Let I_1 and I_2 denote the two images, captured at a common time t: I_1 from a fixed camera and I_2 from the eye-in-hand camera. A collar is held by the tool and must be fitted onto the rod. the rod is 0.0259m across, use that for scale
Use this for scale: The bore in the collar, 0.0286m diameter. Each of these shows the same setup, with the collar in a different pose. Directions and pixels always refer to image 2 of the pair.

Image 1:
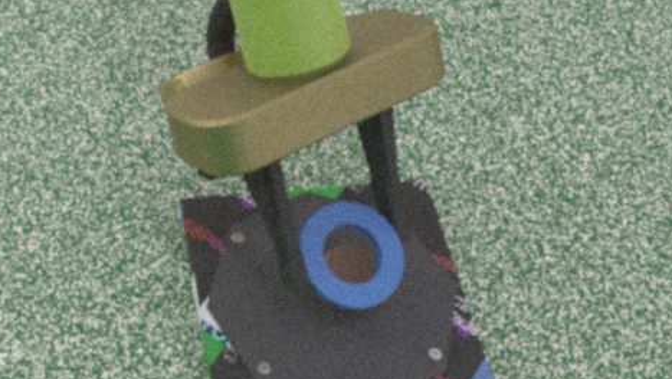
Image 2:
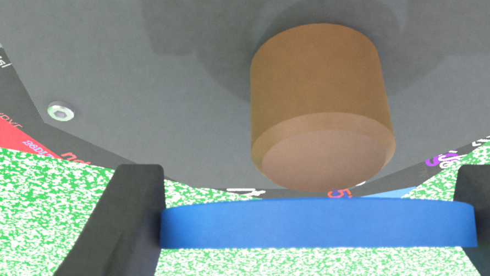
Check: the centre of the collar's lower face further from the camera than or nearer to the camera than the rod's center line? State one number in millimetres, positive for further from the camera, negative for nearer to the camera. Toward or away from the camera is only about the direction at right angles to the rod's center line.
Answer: -1.2
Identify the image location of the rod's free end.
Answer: (323, 164)
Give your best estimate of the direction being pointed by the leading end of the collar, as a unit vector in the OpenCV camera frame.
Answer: [-0.01, -0.98, 0.22]

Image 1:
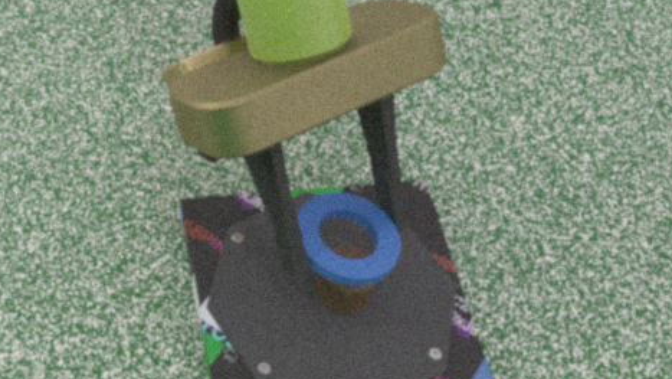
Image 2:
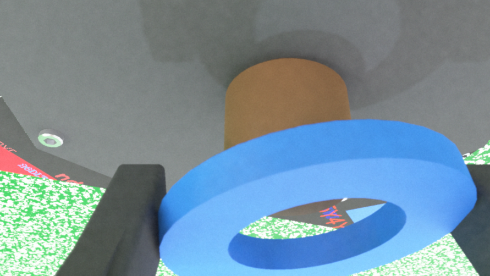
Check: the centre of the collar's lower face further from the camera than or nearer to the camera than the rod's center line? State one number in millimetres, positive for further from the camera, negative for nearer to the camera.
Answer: -8.9
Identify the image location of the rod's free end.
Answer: (291, 191)
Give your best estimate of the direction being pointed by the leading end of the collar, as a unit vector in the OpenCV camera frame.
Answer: [-0.14, -0.83, 0.54]

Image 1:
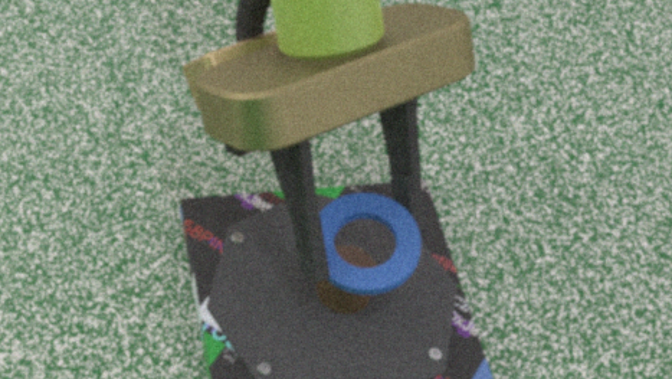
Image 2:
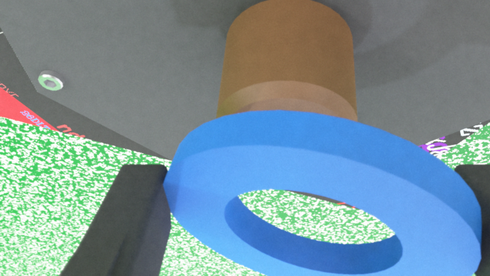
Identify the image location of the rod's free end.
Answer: (285, 135)
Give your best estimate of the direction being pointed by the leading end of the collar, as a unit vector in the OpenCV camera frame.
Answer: [0.27, -0.80, 0.54]

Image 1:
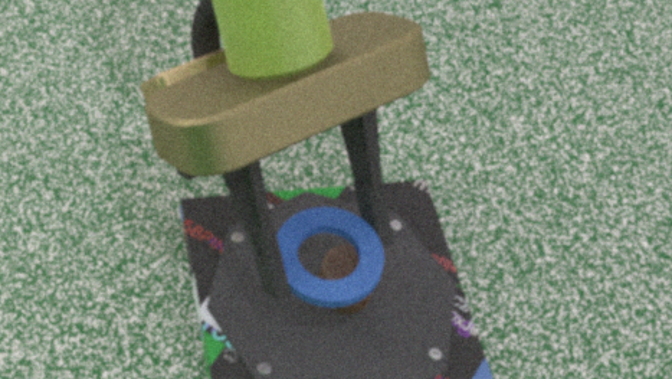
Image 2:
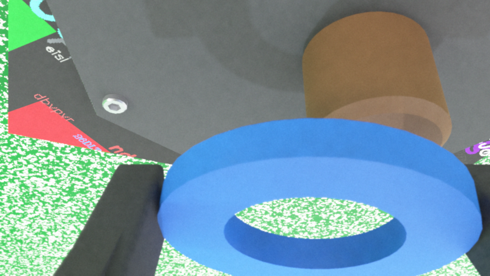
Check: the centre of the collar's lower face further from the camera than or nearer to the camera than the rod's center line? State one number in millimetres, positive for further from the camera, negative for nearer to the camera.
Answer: -5.5
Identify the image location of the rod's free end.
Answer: (380, 148)
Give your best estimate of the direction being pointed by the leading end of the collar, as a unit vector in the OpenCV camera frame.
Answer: [0.07, -0.83, 0.55]

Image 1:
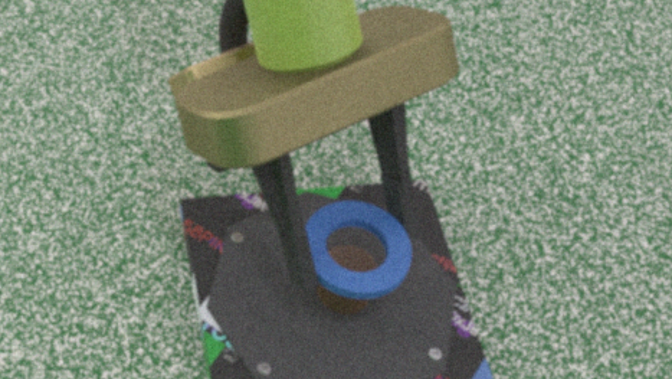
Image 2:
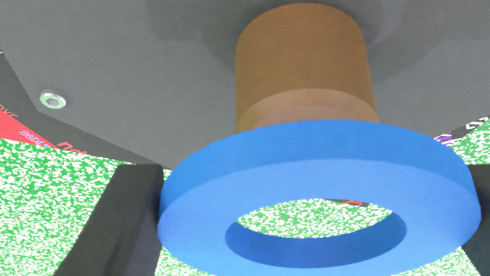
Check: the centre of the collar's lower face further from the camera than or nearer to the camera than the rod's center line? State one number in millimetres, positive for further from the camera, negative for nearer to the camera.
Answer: 0.0
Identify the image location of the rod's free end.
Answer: (306, 142)
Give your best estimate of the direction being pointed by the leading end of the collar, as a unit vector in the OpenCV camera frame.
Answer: [0.00, -0.83, 0.55]
